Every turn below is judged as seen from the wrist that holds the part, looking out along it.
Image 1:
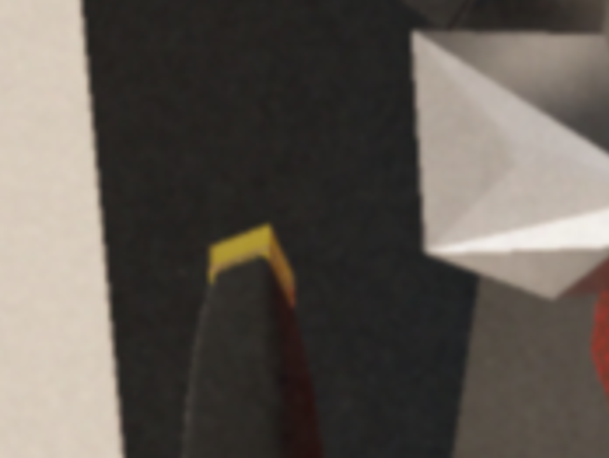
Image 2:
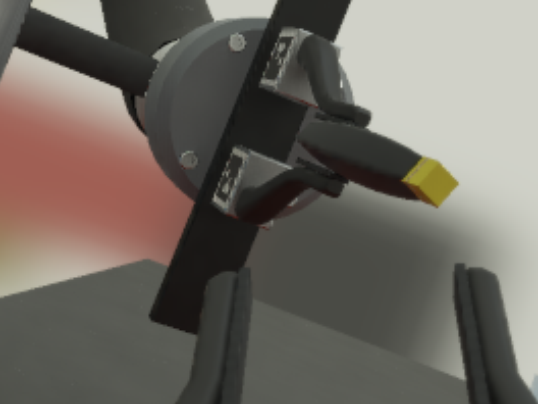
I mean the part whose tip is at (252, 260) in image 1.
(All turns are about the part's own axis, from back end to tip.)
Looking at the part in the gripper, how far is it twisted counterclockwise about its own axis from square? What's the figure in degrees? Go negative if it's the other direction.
22
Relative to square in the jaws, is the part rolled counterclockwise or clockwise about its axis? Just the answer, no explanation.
counterclockwise
